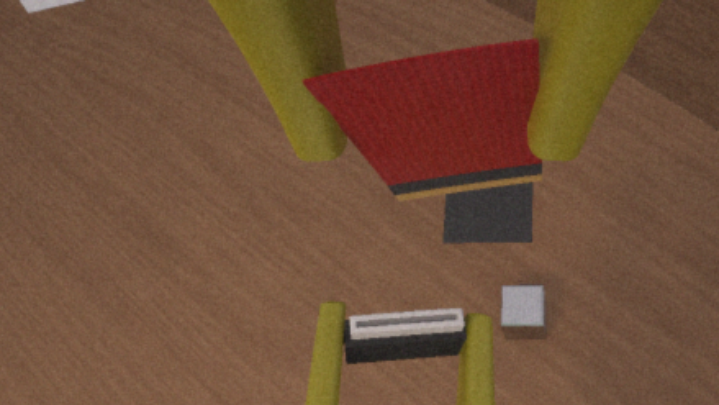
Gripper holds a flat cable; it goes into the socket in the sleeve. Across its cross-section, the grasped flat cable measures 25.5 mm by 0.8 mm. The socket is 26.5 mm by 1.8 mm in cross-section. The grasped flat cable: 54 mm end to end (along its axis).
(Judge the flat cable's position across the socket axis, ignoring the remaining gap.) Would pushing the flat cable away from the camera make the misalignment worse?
Yes
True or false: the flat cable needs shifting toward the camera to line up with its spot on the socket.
True
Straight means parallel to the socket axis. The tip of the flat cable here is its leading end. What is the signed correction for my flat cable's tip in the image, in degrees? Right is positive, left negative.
-11°
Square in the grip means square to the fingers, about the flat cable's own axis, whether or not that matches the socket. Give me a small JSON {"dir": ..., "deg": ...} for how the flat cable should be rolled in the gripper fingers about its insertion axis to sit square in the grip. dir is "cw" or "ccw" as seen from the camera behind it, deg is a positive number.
{"dir": "cw", "deg": 7}
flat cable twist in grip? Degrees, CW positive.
-7°
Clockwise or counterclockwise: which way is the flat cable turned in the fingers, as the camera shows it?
counterclockwise
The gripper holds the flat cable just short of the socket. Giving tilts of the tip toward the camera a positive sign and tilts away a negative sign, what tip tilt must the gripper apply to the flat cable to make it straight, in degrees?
+19°
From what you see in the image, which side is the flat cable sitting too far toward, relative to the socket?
The right
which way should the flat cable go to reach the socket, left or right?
left
